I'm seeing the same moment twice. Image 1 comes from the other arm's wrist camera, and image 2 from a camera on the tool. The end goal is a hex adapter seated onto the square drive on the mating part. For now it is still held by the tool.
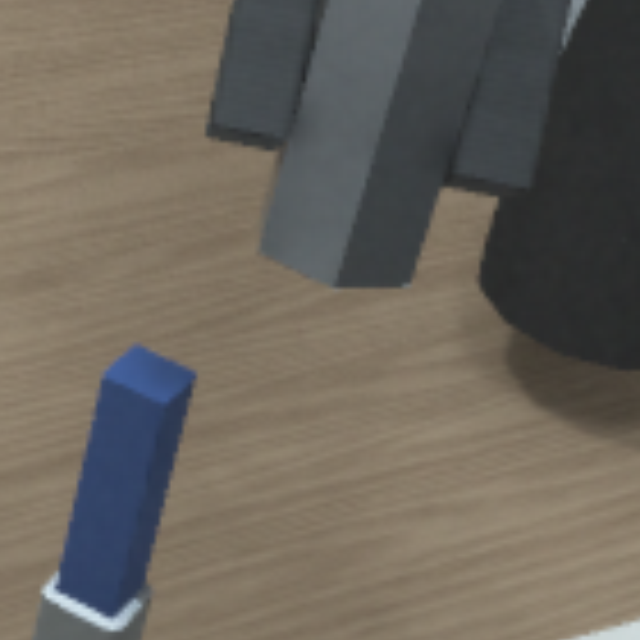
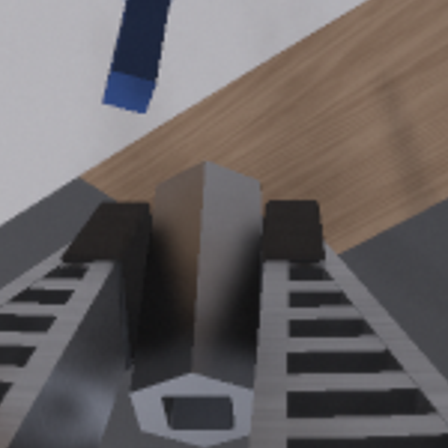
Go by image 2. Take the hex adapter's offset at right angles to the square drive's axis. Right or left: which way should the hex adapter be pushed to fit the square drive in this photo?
It should be pushed to the left.
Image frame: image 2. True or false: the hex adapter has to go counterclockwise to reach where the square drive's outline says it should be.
False.
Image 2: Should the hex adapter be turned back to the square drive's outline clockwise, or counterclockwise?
clockwise
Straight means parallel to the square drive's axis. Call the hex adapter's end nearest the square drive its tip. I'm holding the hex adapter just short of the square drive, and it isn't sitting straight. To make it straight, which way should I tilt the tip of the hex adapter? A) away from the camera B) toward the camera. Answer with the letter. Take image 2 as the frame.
B
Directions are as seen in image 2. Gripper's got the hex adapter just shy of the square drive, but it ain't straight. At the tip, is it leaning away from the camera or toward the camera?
Away
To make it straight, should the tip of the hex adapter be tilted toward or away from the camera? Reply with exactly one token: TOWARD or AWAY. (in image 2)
TOWARD
